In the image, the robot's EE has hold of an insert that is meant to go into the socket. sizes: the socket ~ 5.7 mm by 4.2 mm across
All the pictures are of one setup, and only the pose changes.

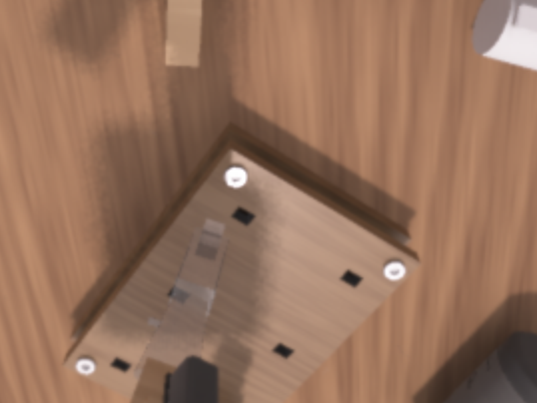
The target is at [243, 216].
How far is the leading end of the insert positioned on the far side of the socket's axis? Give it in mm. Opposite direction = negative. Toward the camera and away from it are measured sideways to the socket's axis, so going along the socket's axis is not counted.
-4.1
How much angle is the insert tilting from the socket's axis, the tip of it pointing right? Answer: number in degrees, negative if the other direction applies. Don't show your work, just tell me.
7
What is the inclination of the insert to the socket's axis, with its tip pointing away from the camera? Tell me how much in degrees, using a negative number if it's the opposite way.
9

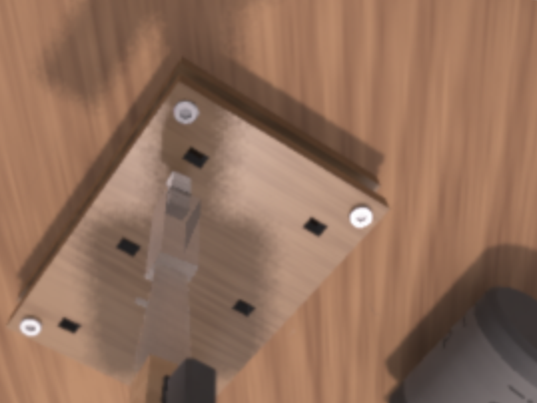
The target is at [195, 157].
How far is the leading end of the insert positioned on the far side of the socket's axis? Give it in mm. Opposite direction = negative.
5.3
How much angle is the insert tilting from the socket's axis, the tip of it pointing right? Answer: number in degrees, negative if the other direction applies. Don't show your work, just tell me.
0
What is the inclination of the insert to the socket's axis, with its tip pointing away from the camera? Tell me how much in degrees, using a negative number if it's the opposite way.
-1

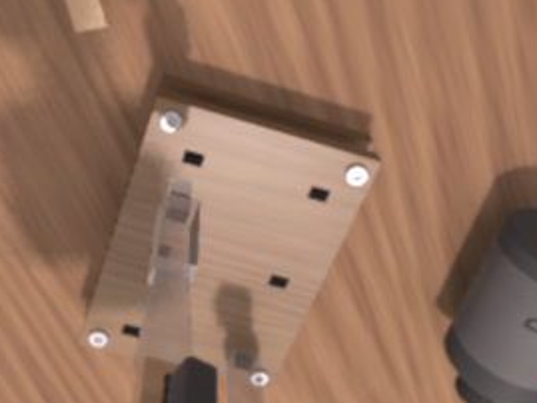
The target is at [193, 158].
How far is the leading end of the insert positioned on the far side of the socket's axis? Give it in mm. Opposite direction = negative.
-3.3
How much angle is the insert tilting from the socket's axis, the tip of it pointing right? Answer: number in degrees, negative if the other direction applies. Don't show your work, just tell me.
0
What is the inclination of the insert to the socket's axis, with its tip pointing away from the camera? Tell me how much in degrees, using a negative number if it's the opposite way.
0

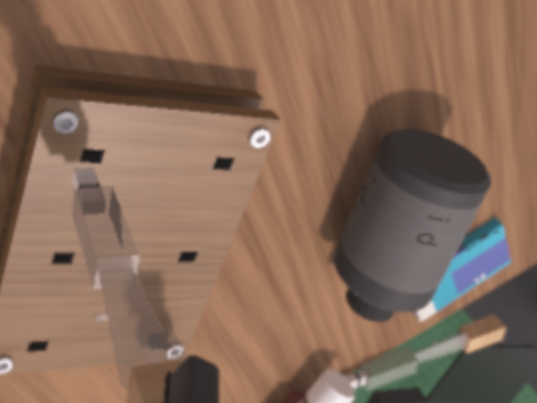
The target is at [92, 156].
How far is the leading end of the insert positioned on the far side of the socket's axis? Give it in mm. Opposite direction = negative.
0.3
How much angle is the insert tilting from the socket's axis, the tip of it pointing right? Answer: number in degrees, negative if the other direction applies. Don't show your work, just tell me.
2
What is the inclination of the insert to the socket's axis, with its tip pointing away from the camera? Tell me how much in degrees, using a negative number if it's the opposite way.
2

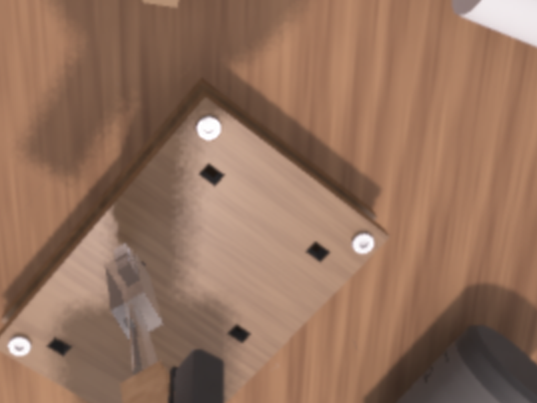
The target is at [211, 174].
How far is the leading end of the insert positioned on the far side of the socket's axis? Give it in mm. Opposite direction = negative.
19.9
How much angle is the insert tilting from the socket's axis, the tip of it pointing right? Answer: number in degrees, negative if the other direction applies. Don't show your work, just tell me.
-7
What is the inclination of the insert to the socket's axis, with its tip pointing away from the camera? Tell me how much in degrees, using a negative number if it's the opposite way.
9

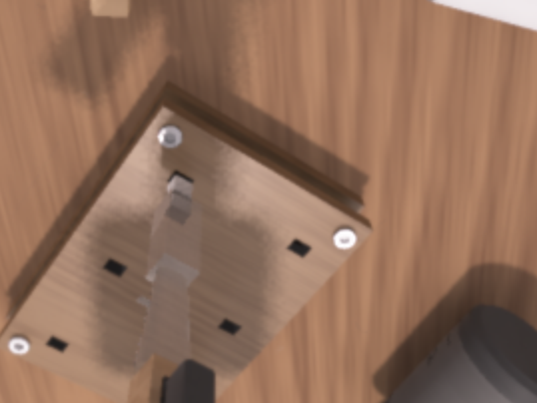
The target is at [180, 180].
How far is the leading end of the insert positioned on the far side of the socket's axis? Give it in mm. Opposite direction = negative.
0.0
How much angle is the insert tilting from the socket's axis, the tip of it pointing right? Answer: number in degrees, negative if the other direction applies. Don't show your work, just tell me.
0
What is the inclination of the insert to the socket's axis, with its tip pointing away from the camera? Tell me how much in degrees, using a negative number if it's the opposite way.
0

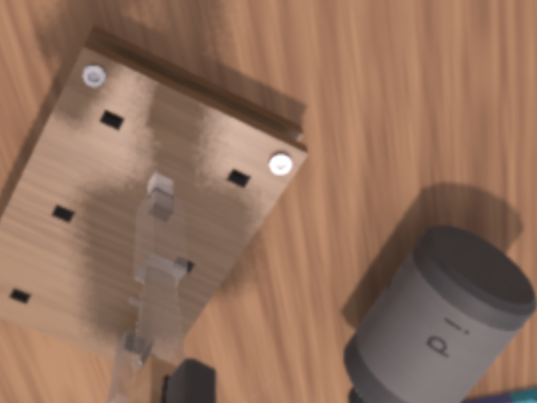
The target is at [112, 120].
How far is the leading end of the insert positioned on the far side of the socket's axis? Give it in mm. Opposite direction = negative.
7.6
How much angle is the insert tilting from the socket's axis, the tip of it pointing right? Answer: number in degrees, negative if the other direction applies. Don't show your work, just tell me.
-4
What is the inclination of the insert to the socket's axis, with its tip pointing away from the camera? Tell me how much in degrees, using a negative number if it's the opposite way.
0

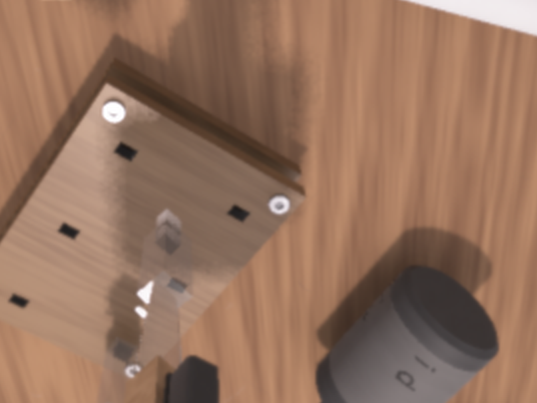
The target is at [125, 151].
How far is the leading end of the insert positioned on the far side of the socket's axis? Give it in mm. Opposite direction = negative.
6.5
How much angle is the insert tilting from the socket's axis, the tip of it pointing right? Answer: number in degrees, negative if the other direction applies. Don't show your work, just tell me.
0
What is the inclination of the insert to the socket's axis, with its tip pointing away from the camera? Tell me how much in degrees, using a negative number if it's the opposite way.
11
